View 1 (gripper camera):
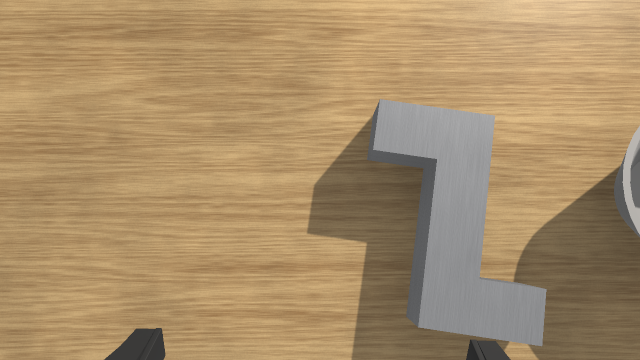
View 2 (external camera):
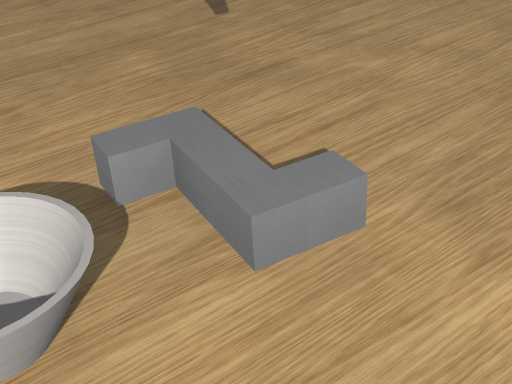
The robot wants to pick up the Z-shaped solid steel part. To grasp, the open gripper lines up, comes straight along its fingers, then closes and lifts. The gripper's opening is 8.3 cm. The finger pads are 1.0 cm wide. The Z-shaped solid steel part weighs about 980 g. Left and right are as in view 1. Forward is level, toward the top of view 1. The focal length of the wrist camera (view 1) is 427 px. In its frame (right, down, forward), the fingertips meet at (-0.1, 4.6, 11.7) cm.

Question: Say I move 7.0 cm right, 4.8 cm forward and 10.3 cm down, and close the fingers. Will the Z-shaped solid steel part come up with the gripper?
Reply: Yes.

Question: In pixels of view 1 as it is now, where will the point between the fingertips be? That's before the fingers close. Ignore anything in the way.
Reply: (449, 203)

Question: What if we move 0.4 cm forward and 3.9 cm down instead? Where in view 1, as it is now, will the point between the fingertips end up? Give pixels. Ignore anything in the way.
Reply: (316, 308)

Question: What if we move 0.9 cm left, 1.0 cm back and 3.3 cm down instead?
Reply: (291, 353)
